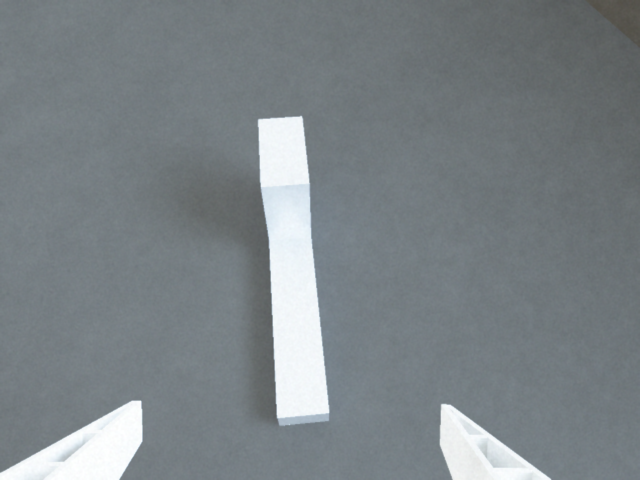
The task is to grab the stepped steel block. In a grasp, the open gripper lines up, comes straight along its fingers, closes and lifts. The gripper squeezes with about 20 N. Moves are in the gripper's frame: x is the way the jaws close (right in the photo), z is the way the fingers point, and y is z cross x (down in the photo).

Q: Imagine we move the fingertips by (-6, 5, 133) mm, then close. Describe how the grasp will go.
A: It swings in the fingers, since they grip too far from its center of mass.
